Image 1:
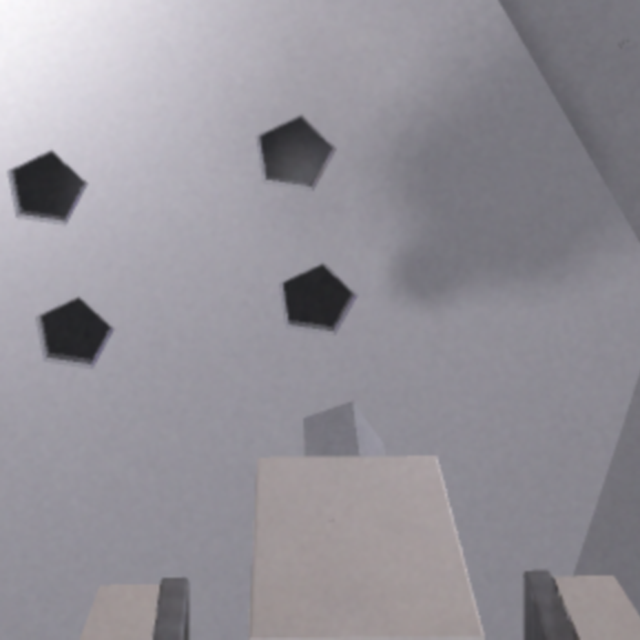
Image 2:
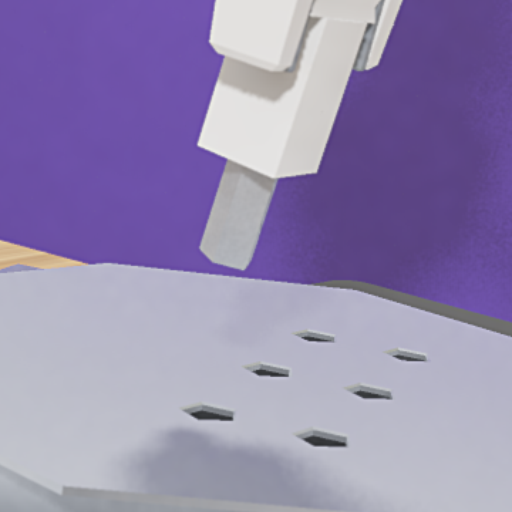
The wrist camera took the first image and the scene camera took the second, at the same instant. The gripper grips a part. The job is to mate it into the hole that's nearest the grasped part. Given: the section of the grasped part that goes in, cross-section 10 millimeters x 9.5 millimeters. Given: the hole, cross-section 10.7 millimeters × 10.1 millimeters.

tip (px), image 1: [339, 442]
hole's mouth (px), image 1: [316, 301]
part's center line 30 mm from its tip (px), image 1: [354, 599]
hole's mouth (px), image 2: [210, 411]
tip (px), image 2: [225, 259]
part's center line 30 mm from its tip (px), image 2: [276, 103]
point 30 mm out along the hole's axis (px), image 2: [228, 258]
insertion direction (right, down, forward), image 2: [-0.13, 0.96, 0.26]
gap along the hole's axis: 30.0 mm
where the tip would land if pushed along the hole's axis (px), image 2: [207, 413]
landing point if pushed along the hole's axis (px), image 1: [326, 300]
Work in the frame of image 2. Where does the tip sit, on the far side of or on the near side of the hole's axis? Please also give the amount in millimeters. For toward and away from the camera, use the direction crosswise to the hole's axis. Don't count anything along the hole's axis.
near side, 1.4 mm
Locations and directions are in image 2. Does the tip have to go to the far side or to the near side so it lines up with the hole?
far side
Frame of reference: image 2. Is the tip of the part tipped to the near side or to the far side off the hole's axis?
far side
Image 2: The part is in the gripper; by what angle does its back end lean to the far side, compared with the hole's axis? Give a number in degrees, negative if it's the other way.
-4
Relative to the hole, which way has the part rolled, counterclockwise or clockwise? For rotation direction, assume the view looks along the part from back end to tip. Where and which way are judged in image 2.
clockwise
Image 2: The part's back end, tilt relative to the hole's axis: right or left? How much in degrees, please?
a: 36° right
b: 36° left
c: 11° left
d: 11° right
d
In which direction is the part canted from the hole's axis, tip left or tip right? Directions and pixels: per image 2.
left
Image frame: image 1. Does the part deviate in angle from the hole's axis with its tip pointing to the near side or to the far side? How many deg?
far side, 12°
